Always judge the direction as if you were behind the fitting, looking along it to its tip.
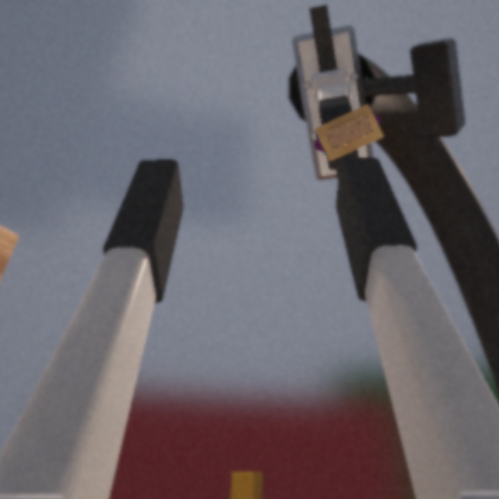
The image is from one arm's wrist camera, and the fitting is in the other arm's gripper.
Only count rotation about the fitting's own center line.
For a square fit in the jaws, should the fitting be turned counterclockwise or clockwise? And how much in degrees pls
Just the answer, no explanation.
Counterclockwise, 16°
